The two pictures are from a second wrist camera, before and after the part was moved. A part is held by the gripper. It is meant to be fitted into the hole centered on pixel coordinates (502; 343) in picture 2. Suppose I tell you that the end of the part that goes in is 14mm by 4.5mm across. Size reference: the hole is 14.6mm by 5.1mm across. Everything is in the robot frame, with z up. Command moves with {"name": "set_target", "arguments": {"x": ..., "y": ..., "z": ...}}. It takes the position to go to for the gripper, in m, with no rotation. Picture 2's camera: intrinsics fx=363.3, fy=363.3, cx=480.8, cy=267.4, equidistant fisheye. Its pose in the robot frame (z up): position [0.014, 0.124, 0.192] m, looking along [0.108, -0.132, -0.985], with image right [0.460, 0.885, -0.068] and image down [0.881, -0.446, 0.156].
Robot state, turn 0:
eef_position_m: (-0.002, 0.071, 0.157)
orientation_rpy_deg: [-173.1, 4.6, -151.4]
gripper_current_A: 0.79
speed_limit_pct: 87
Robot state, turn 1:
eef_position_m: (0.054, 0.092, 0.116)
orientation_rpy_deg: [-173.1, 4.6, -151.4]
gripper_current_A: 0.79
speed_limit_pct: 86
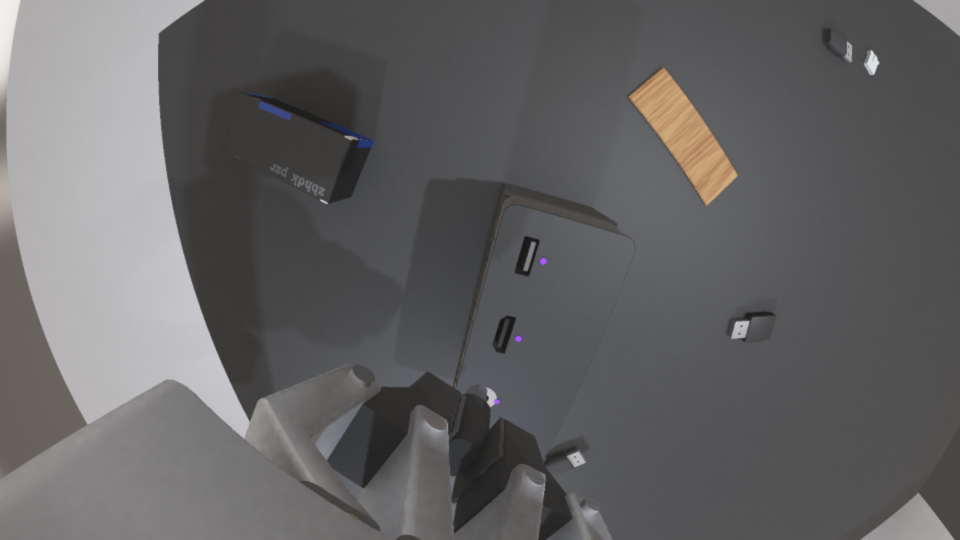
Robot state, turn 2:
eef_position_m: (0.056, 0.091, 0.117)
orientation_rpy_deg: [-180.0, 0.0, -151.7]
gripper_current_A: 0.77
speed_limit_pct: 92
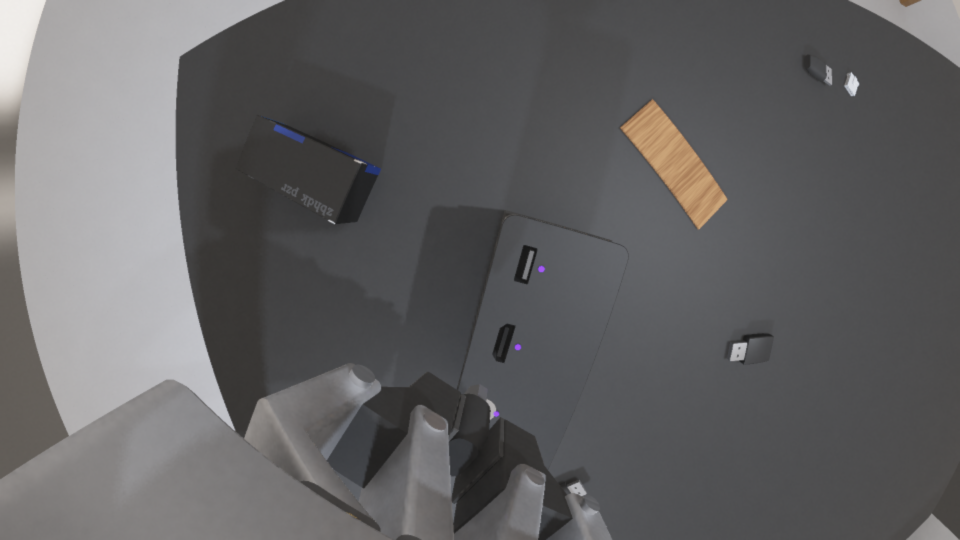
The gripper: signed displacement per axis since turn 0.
(0.058, 0.020, -0.040)
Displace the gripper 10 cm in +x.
{"name": "set_target", "arguments": {"x": 0.156, "y": 0.091, "z": 0.117}}
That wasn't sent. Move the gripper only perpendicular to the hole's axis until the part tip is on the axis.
{"name": "set_target", "arguments": {"x": 0.053, "y": 0.104, "z": 0.117}}
